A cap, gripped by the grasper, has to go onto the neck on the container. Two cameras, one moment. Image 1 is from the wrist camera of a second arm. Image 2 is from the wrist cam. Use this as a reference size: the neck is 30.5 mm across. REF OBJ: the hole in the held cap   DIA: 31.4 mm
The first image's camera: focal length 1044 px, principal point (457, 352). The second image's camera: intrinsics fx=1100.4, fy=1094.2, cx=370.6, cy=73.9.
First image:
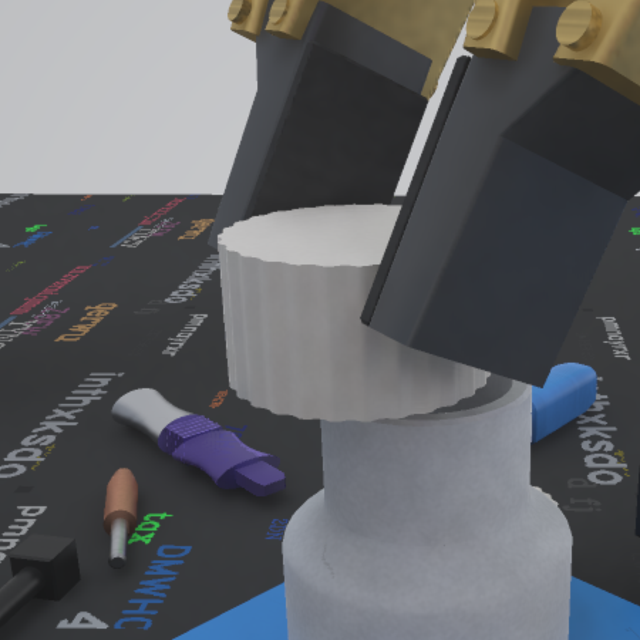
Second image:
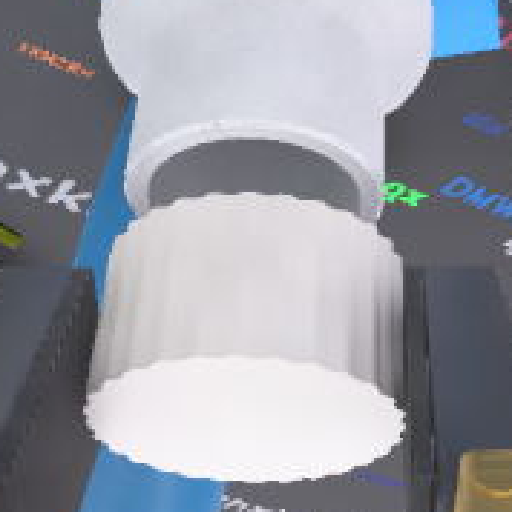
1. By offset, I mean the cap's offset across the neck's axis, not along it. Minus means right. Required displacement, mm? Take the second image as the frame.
1 mm
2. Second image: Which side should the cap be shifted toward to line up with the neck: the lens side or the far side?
the lens side
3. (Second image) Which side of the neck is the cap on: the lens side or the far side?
the far side
